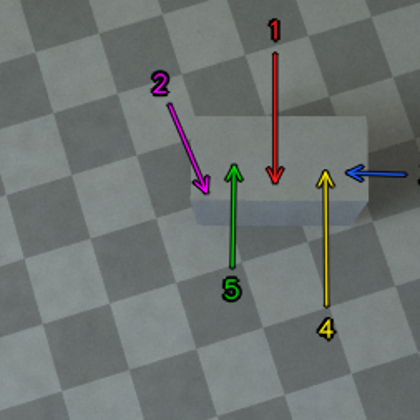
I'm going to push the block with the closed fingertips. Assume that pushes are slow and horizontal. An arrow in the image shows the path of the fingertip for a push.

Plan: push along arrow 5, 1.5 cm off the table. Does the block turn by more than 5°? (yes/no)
yes
